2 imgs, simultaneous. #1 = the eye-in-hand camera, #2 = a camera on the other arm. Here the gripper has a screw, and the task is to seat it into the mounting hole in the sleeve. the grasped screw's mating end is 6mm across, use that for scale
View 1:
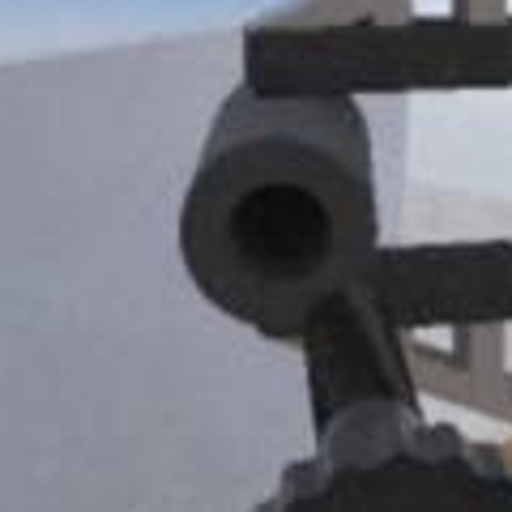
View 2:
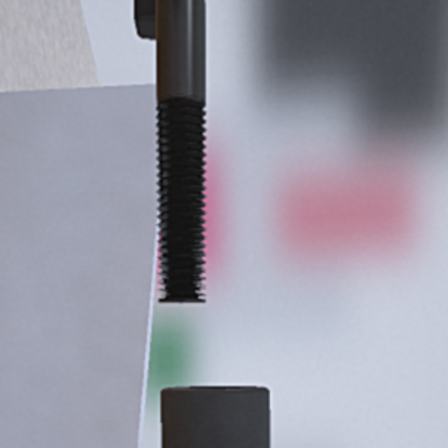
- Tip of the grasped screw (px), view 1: (347, 328)
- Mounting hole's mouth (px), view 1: (279, 234)
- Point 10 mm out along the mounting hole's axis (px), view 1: (274, 271)
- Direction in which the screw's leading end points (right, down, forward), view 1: [-0.12, -0.17, 0.98]
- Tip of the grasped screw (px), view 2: (182, 303)
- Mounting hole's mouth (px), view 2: (215, 387)
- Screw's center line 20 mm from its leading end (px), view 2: (181, 131)
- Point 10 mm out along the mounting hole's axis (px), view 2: (214, 308)
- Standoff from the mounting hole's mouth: 10.3 mm
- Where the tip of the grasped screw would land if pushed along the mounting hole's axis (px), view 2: (183, 389)
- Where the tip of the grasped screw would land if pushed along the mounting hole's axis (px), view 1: (346, 286)
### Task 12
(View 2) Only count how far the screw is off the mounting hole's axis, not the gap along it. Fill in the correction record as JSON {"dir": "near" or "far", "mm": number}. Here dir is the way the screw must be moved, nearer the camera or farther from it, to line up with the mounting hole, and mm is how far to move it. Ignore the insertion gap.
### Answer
{"dir": "far", "mm": 4.5}
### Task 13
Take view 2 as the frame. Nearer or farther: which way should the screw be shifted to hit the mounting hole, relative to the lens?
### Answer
Farther
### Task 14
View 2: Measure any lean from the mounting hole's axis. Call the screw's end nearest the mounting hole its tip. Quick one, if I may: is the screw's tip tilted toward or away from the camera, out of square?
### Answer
Away
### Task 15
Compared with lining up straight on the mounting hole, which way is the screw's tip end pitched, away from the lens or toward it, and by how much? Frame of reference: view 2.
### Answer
Away from the lens, 3°
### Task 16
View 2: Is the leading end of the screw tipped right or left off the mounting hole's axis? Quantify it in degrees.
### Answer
0°
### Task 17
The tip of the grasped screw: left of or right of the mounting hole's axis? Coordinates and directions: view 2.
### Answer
Left
